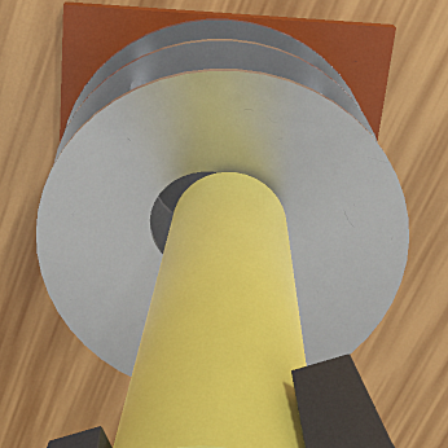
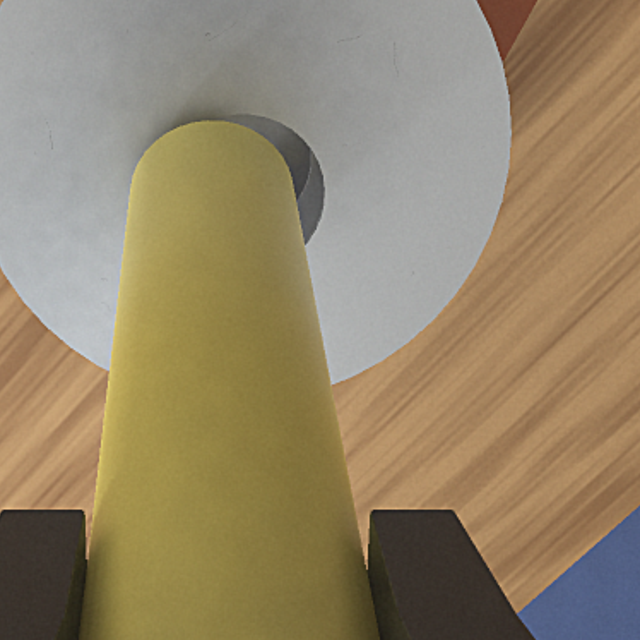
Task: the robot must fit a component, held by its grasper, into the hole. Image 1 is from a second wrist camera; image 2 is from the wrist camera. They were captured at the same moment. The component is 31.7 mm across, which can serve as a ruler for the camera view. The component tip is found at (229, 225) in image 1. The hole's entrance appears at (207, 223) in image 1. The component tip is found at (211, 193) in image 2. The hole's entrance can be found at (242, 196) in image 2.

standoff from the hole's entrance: 3 mm
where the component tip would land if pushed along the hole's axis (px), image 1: (228, 220)
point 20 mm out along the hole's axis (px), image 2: (246, 225)
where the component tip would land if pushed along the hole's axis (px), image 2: (211, 190)
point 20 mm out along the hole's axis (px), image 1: (208, 261)
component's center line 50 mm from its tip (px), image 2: (216, 332)
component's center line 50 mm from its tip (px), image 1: (224, 303)

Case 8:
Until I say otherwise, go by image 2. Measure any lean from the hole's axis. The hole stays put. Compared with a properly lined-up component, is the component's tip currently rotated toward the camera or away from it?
The tip is rotated 10° toward the camera.

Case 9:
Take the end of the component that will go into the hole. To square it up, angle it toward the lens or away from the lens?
Away from the lens

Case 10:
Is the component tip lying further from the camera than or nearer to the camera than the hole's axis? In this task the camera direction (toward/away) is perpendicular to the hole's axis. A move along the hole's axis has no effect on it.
nearer

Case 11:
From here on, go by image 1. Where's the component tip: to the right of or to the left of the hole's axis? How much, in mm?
right, 6 mm

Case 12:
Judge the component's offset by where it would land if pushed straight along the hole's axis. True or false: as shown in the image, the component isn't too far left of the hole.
True
